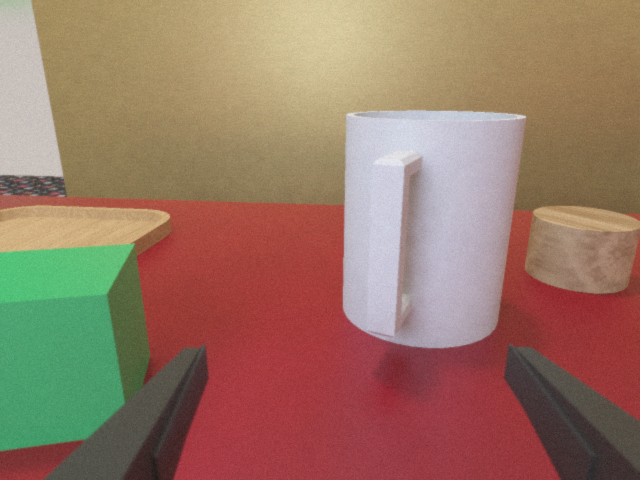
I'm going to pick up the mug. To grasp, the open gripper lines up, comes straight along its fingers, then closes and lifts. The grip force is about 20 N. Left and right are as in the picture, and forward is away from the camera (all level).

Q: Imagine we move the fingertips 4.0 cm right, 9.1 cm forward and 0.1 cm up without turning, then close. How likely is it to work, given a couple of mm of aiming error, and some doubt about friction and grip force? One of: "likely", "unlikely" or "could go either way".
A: likely

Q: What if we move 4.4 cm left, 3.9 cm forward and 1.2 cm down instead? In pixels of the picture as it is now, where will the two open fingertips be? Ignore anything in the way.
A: (111, 327) and (334, 326)

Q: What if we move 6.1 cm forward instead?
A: (244, 272) and (445, 271)

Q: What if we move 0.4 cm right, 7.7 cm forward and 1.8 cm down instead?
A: (261, 295) and (441, 295)

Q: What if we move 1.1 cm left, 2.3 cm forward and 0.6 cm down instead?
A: (192, 337) and (441, 337)
